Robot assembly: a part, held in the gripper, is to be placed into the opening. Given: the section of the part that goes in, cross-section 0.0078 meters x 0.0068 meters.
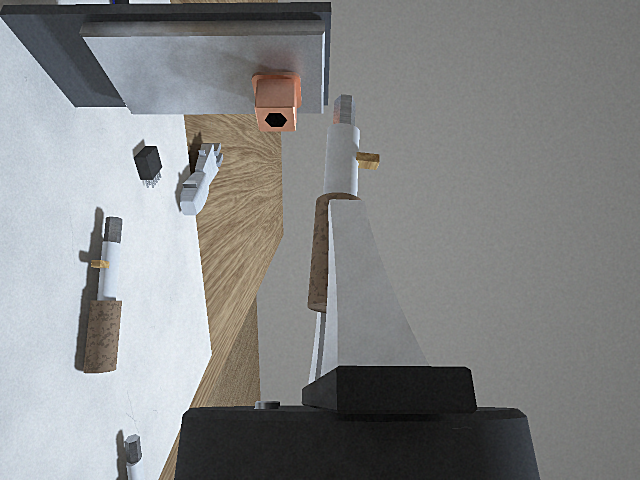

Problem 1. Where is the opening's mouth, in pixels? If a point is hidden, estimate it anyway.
[276, 120]
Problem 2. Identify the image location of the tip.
[345, 101]
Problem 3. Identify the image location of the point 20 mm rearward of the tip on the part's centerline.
[342, 146]
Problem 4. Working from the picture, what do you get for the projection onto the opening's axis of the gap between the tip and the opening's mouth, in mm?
2.1
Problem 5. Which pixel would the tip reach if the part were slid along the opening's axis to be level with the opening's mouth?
[344, 97]
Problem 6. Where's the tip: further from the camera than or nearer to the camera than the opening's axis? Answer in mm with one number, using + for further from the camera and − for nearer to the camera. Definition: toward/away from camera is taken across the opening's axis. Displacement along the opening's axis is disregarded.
-12.5
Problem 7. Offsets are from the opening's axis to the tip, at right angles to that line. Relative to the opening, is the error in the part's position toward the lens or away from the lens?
Toward the lens
